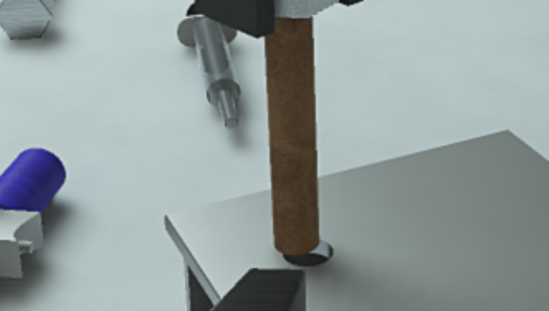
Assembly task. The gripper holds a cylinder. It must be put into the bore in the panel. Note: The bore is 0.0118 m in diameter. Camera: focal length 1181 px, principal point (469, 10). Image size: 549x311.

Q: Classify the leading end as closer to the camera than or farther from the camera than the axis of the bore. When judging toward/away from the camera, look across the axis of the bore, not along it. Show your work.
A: Leading end at (296, 242), bore at (308, 252)
Gap along the axis ≈ 0.7 mm
Pushed straight in, it lands at (296, 245)
Its miss has a component of 7.8 px farther from the camera
Scale that way ≈ 2.38 px/mm
Offset = 7.8 / 2.38 = 3.3 mm
Answer: farther
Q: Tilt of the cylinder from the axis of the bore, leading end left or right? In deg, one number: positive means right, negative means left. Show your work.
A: Leading end at (296, 242)
50 mm back along its center line: (289, 47)
If it were straight, that would be at (292, 47)
The difference has a component of 3.3 px left
At about 4.62 px/mm, that's 3.3 / 4.62 = 0.7 mm
Its top leans asin(0.7 / 50) = 1° that way, so its leading end points right
Answer: 1
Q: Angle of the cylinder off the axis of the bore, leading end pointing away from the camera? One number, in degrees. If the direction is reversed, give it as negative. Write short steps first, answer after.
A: If it were straight, the cylinder would be seen about 57° from end-on
It's seen about 57° from end-on
Its top leans 57 - 57 = 0°
Answer: 0
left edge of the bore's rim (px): (282, 253)
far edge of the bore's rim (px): (307, 238)
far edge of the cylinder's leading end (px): (296, 229)
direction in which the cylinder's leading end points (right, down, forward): [-0.02, 0.92, 0.38]
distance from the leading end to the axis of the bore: 4.1 mm
